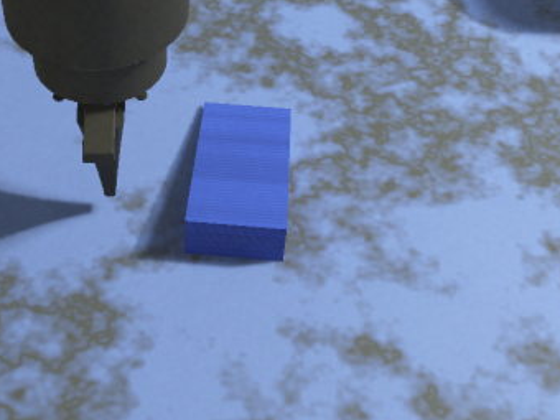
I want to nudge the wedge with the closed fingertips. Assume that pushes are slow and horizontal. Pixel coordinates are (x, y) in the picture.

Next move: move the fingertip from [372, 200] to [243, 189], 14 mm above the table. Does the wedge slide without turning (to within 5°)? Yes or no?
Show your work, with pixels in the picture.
In the picture, it goes mostly left.
The center of mass is at [239, 186]. Projected to the push's height, it's at [240, 177].
The push's line passes below the center of mass.
Pushing left, below the center of mass, turns it clockwise.
Answer: No
